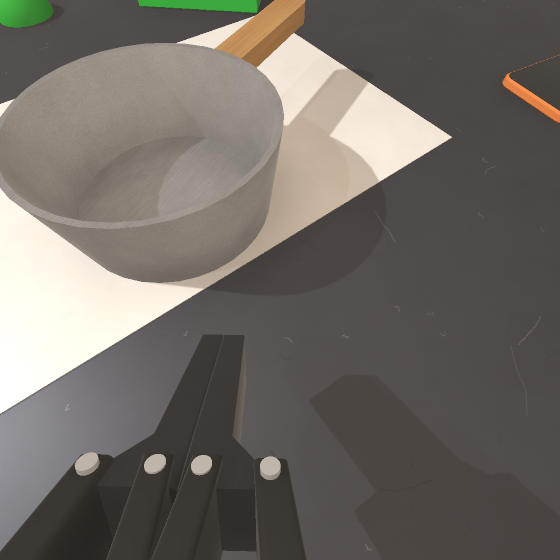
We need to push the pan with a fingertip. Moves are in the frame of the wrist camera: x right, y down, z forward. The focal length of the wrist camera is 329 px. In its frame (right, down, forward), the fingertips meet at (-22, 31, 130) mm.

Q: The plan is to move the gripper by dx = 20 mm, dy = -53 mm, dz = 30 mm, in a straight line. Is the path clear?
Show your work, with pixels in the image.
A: Path of the gripper's tip: (225, 358) to (276, 235)
Height above the table: 49 mm to 49 mm
Nothing is in the way.
Answer: Yes.

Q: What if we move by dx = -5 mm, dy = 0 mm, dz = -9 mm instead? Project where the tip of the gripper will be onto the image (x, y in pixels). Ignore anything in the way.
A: (207, 364)

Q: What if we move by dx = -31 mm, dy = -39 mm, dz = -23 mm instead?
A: (118, 255)

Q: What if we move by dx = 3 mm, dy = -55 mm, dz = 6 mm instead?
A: (234, 222)

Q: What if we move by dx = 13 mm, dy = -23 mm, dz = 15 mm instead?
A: (260, 298)

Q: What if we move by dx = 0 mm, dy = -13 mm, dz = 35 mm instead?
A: (236, 316)

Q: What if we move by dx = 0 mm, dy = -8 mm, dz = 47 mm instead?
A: (239, 323)
